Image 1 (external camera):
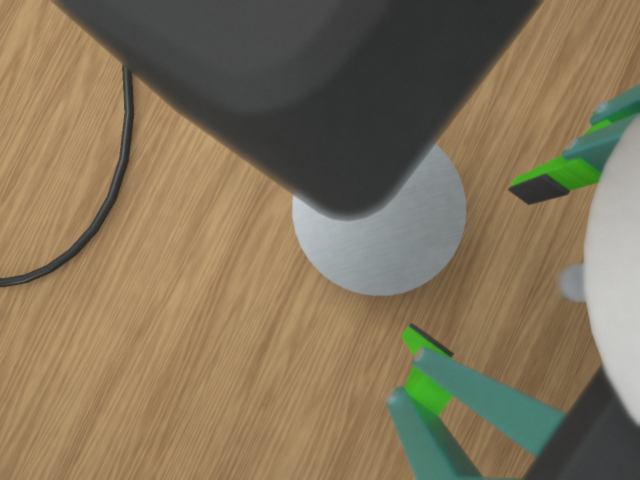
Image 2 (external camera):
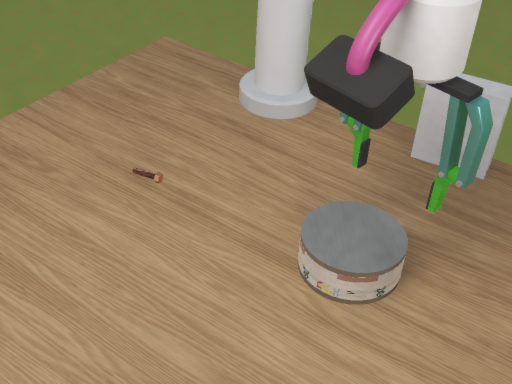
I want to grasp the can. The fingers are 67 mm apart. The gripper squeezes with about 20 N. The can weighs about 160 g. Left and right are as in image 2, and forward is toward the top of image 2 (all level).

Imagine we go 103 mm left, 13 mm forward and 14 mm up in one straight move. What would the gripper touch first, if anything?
Nothing
